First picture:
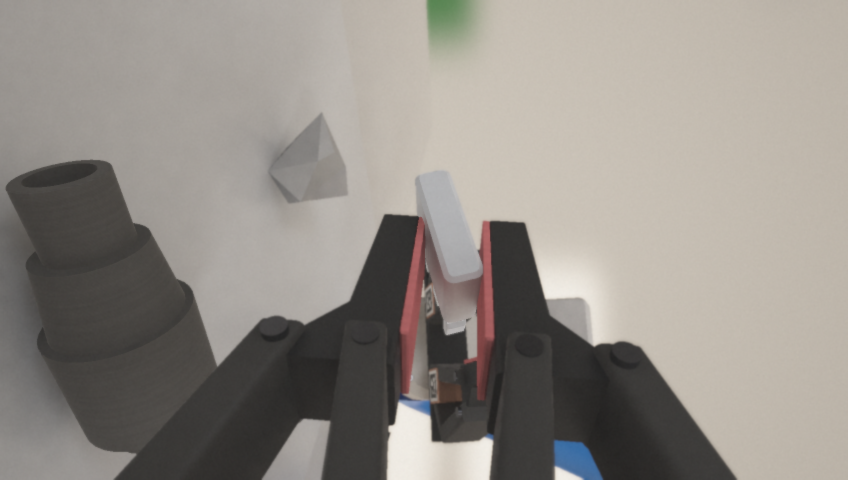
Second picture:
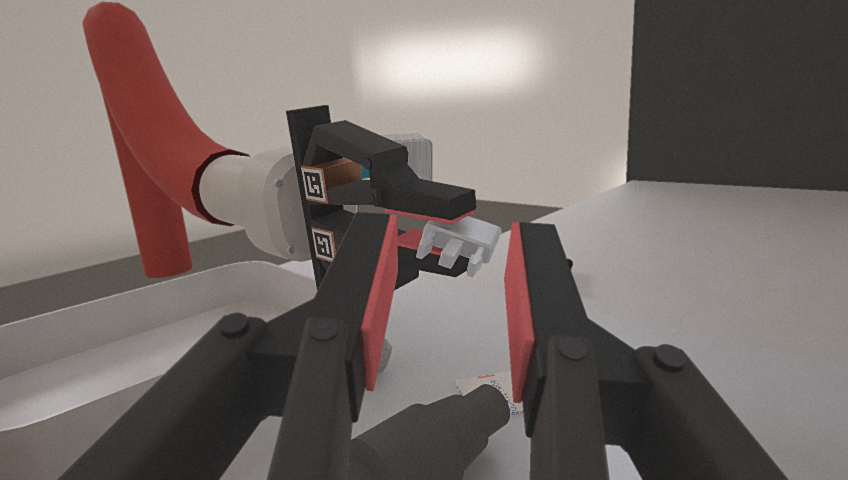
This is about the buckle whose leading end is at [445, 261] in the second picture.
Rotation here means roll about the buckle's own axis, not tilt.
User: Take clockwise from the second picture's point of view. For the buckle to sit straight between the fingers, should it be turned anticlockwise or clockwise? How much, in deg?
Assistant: 19° anticlockwise
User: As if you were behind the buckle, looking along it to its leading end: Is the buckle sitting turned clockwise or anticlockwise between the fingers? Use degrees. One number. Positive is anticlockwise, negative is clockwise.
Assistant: 19
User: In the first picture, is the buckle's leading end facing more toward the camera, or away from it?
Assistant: away
